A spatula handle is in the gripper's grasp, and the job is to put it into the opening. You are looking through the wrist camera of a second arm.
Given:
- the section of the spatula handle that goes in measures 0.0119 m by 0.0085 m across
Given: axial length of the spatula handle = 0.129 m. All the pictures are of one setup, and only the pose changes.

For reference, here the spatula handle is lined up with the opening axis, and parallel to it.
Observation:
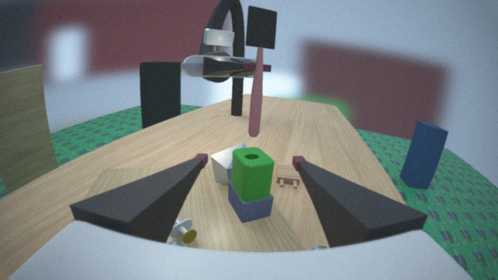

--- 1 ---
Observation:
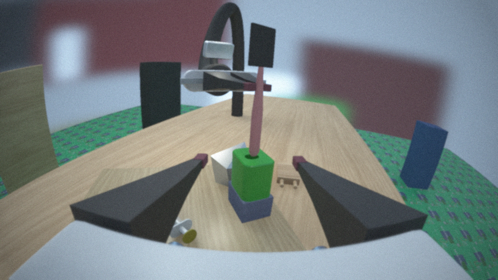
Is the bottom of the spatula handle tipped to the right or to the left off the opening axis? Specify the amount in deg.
0 degrees
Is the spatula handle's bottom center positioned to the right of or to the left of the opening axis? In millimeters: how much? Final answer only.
right, 1.9 mm
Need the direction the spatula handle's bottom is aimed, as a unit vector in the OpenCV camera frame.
[-0.07, 0.94, 0.35]
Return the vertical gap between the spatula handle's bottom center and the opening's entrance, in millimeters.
4.0 mm

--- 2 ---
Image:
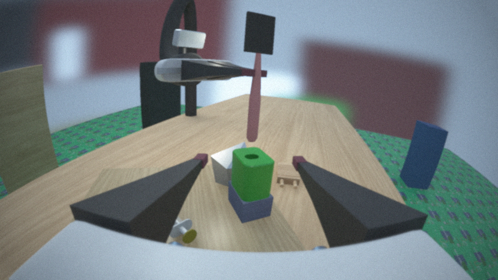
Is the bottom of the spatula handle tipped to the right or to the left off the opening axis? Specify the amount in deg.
0 degrees
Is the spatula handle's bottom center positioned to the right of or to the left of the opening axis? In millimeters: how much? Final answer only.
left, 1.5 mm
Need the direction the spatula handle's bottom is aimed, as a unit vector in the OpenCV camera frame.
[-0.07, 0.94, 0.34]
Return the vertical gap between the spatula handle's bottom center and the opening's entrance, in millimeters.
17.2 mm
